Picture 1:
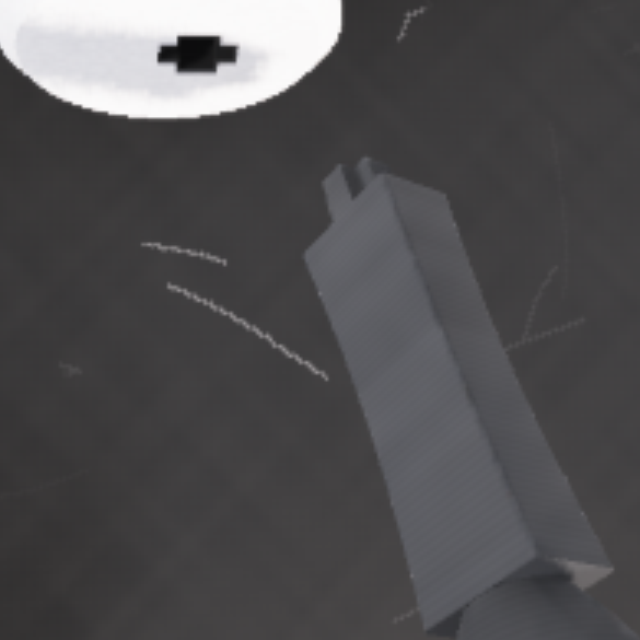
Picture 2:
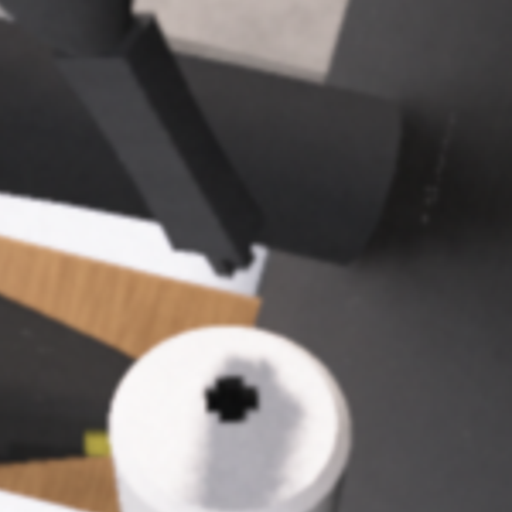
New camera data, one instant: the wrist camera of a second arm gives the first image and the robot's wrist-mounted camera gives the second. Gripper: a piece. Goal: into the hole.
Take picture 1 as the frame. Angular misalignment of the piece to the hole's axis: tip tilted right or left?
Left
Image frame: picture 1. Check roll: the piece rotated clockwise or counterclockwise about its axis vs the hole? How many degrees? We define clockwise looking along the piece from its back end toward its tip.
32 deg clockwise
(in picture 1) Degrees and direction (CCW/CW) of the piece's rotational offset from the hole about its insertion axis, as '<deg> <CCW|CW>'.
32 CW
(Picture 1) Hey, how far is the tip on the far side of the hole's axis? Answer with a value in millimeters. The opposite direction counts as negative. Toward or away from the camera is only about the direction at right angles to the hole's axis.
2.6
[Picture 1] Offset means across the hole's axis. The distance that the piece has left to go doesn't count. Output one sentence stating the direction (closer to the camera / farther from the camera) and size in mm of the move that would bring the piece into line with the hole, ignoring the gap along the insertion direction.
Move it 2.6 mm closer to the camera.
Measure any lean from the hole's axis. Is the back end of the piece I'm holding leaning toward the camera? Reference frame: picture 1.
Yes.
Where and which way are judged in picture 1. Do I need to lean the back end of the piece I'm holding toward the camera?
No.
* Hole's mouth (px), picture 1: (197, 54)
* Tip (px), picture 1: (355, 181)
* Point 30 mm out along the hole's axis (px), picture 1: (207, 440)
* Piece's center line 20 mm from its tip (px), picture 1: (439, 400)
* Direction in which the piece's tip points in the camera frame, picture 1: [-0.15, -0.74, 0.66]
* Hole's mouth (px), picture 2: (231, 399)
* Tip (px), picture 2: (234, 262)
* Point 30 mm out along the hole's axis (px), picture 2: (233, 237)
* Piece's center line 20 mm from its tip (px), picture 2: (161, 137)
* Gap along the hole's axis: 10.2 mm
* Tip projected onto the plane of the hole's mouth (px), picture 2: (233, 313)
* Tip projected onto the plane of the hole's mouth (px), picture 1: (347, 60)
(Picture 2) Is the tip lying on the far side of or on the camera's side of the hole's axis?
Far side
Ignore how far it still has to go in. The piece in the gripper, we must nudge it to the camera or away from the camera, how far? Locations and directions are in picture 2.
To the camera, 11.8 mm.
